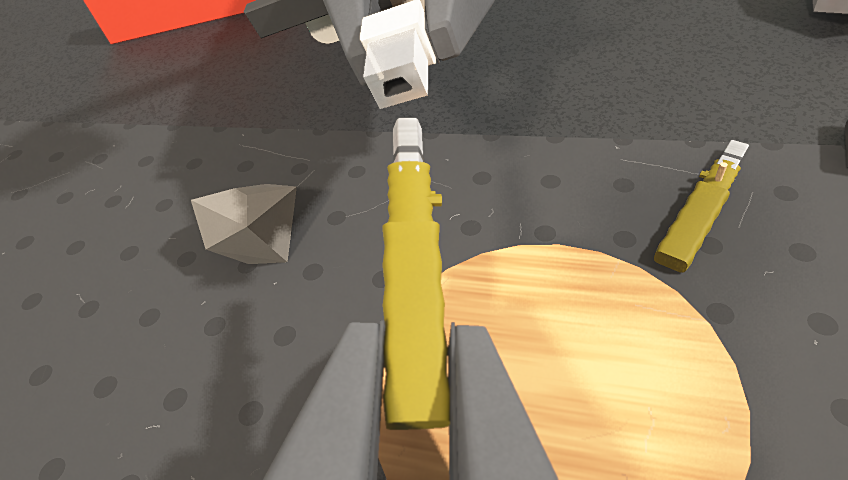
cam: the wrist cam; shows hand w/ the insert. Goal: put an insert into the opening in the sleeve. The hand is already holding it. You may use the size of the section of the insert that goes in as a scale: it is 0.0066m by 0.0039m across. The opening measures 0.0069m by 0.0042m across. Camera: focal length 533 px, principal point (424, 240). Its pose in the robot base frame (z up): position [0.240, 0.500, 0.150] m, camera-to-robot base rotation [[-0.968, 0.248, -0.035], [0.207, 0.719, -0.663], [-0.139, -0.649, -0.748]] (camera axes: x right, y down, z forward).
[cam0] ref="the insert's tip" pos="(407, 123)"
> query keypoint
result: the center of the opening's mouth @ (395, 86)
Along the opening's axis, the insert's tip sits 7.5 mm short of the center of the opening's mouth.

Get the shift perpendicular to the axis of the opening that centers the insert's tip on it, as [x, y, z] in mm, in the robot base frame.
[2.0, -0.2, 5.0]
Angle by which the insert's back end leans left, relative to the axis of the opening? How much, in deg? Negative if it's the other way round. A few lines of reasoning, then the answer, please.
Tip at (407, 123)
50 mm back along its center line: (414, 330)
If it were straight, that would be at (398, 315)
The difference has a component of 17.8 px right
At about 5.72 px/mm, that's 17.8 / 5.72 = 3.1 mm
Its back end leans asin(3.1 / 50) = 4° that way, so its tip points left
Answer: -4
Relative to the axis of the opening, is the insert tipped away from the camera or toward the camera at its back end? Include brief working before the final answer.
If it were straight, the insert would be seen about 40° from end-on
It's seen about 46° from end-on
Its back end leans 46 - 40 = 6° away from the camera, so its tip points toward the camera
Answer: Away
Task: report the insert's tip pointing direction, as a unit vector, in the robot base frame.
[-0.19, -0.97, 0.17]
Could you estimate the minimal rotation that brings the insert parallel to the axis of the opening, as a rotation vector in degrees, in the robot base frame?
[7, -2, -2]
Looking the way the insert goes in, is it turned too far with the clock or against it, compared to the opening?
With it
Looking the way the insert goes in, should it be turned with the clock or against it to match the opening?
Against it
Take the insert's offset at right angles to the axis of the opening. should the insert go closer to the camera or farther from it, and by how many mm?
closer to the camera, 4.4 mm
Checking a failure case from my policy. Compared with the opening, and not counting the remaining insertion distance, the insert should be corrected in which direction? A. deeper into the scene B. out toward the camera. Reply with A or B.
B
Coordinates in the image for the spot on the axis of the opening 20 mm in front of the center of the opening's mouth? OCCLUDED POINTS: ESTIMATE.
(391, 145)
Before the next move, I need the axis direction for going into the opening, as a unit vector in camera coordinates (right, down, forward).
[0.01, -0.79, 0.61]
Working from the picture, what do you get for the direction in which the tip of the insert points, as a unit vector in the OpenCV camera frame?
[-0.04, -0.85, 0.52]
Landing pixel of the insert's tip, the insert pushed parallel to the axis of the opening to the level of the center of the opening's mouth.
(408, 103)
